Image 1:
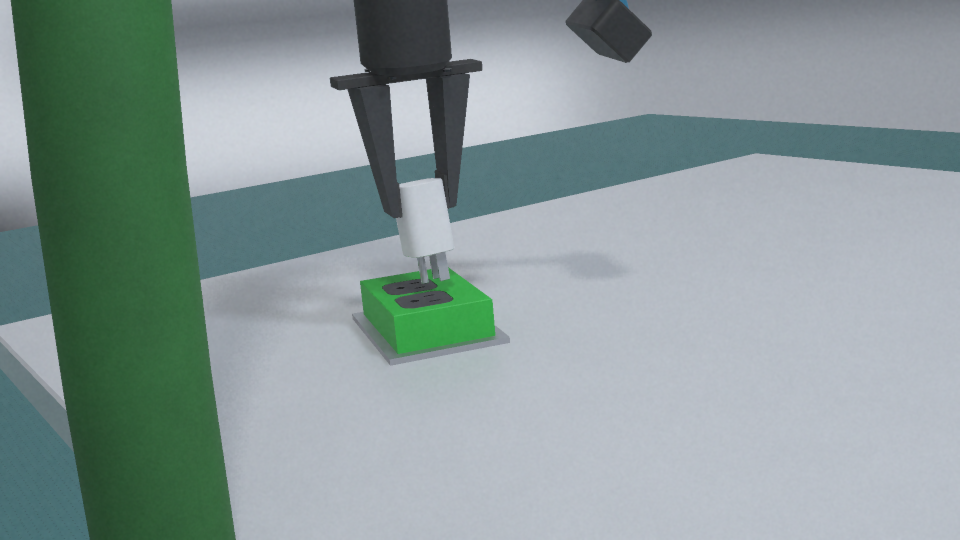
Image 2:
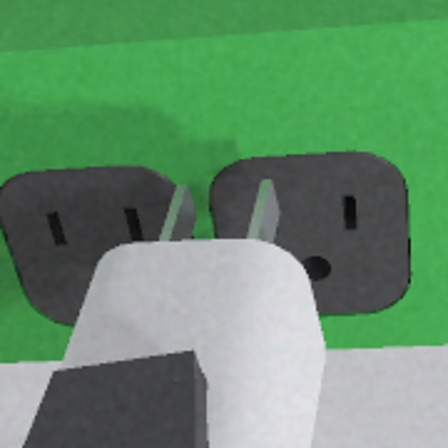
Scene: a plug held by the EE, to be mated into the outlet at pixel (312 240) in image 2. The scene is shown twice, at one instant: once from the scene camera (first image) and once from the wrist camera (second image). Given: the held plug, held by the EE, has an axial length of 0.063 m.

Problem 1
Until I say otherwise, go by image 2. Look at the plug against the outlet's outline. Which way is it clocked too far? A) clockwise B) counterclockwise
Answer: B

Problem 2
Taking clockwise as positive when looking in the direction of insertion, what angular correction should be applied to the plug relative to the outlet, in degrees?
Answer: 5°

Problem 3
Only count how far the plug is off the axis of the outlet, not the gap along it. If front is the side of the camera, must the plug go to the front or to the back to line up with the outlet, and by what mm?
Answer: To the back, 8 mm.

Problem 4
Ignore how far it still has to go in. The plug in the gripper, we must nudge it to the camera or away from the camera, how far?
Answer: Away from the camera, 8 mm.

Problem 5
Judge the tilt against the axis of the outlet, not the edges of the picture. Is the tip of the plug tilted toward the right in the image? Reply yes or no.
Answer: yes

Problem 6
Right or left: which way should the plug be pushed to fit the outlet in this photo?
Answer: It should be pushed to the right.

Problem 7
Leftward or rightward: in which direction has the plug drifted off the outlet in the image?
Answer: Leftward

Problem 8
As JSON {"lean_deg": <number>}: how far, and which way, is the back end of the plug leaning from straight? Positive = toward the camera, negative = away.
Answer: {"lean_deg": -4}
